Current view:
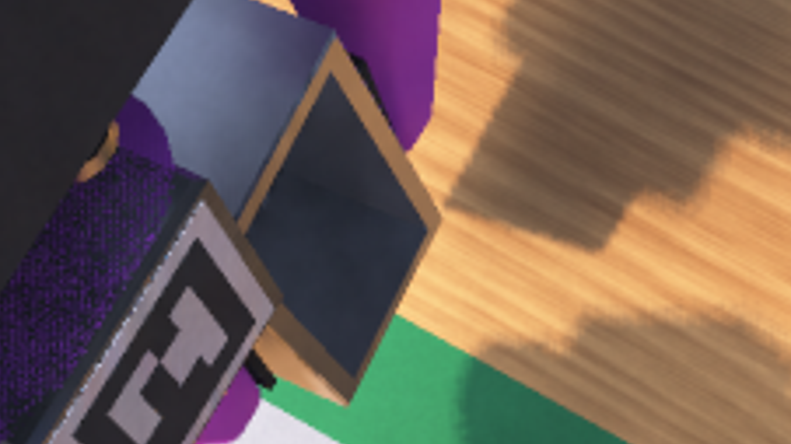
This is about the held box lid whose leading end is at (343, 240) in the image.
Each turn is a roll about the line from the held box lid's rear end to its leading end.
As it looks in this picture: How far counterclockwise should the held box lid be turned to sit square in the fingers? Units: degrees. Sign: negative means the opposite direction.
-4.9
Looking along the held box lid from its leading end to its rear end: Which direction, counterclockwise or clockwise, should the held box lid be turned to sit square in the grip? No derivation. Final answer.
Clockwise
